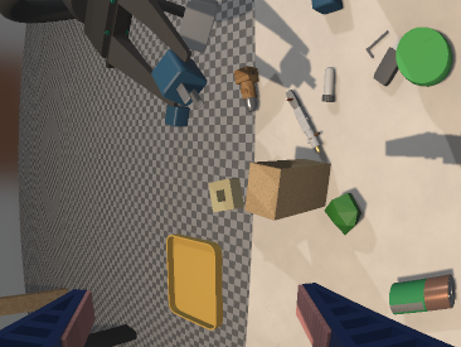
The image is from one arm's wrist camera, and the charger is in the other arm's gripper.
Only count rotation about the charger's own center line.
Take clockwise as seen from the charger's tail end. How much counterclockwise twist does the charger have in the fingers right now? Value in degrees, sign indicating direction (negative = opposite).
23.3

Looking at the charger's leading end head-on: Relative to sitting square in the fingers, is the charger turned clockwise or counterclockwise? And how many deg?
clockwise, 23.3 degrees

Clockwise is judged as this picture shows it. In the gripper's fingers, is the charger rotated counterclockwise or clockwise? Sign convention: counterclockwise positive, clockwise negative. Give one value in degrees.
-23.3

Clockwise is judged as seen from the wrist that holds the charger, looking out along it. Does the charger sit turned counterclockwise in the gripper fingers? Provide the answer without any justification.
yes
